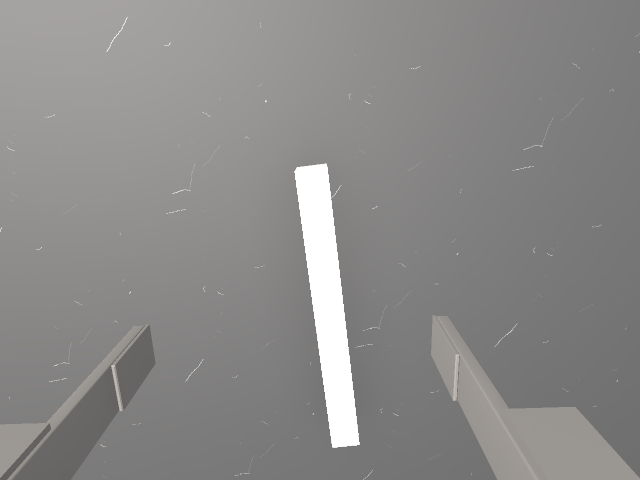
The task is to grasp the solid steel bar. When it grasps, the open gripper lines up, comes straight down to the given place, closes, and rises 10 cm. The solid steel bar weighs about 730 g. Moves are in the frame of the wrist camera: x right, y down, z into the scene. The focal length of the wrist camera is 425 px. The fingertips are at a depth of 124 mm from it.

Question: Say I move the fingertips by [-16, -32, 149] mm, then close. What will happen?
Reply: It swings in the fingers, since they grip too far from its center of mass.

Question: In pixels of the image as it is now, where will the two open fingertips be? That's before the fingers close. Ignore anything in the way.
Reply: [218, 237] and [345, 233]
